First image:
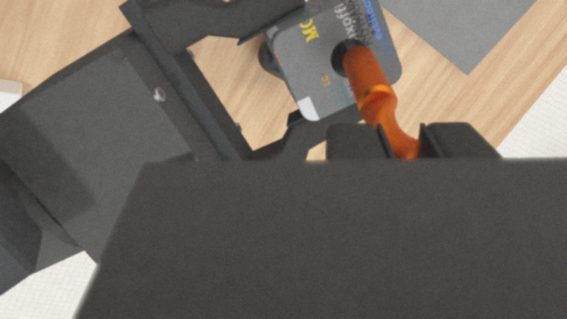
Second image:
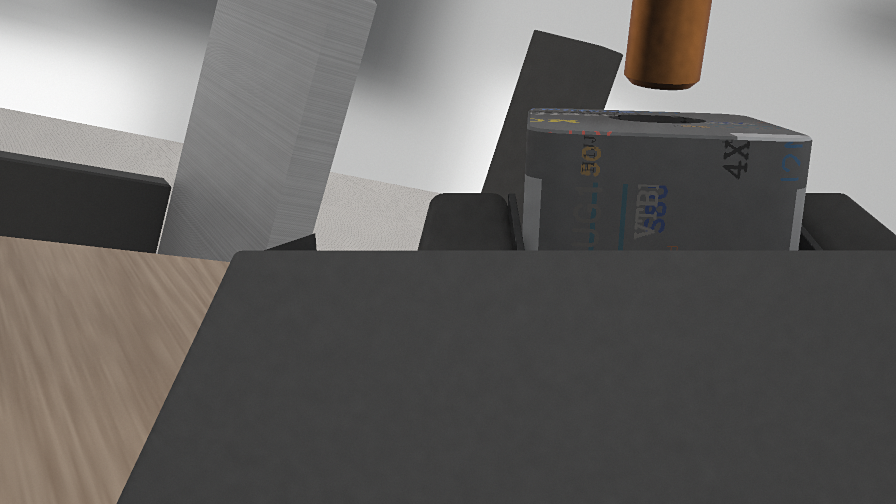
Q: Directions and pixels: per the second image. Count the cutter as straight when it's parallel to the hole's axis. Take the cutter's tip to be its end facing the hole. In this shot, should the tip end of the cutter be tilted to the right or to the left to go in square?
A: It should be tilted to the right.

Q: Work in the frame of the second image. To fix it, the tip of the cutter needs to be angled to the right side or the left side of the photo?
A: It needs to be angled to the right side.

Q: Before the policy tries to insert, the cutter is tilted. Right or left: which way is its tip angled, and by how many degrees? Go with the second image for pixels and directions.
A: Left, 3 degrees

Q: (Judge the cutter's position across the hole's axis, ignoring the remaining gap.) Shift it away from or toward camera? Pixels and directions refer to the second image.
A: Toward

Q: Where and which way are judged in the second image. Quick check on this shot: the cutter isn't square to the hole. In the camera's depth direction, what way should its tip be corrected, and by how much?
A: Toward the camera, 9°
